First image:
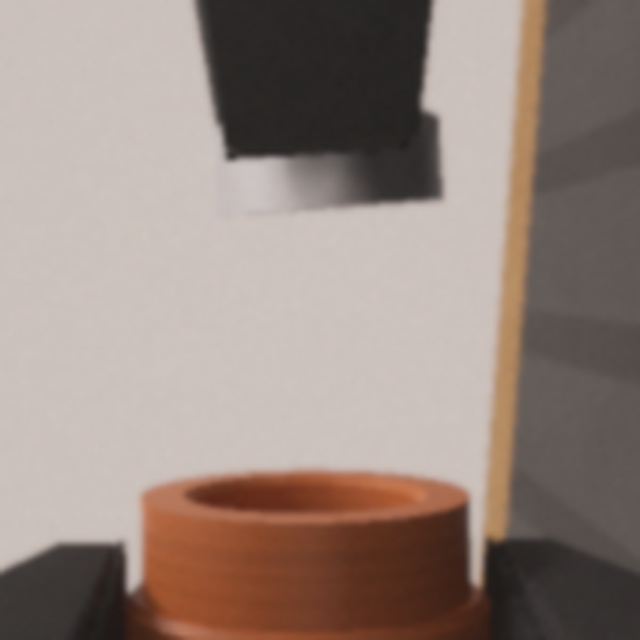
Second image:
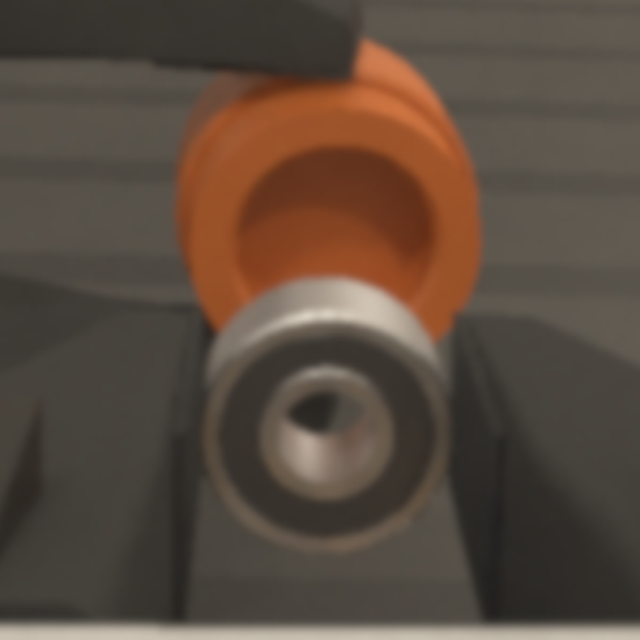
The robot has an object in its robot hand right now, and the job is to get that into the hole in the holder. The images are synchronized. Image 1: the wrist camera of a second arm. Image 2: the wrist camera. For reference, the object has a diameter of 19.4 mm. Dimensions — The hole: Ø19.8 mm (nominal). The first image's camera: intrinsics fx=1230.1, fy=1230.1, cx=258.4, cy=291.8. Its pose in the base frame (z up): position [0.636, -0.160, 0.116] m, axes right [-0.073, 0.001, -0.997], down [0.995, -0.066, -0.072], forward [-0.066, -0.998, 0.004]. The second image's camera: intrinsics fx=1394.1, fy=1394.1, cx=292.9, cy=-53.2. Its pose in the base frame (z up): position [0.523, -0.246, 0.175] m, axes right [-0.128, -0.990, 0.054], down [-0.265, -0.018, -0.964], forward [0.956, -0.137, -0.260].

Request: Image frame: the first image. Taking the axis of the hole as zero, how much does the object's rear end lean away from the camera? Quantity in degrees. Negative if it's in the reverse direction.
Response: -3
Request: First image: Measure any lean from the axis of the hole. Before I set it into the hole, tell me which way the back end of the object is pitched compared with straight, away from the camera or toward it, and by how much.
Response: Toward the camera by 3°
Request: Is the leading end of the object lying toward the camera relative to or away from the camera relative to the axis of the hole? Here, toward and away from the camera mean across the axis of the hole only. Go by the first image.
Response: Toward
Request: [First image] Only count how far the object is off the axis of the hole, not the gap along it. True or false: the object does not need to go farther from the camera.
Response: False
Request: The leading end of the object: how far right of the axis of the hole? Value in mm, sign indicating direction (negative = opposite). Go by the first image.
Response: 2
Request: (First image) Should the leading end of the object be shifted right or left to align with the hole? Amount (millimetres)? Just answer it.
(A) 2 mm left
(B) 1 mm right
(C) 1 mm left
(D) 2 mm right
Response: A
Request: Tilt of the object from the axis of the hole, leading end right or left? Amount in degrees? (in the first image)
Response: Right, 3 degrees
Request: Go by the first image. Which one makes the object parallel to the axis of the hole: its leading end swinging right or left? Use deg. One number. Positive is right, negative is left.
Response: -3
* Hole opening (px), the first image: (304, 492)
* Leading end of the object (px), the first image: (329, 208)
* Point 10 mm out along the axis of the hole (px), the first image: (303, 378)
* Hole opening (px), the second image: (336, 248)
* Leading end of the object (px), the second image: (323, 393)
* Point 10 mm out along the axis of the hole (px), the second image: (347, 291)
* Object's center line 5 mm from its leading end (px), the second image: (325, 422)
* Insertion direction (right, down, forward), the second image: [-0.07, -0.18, 0.98]
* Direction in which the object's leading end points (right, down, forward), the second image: [-0.01, -0.12, 0.99]
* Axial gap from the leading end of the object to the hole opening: 25 mm
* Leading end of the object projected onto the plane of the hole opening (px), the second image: (300, 269)
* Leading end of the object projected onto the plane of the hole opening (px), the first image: (332, 498)
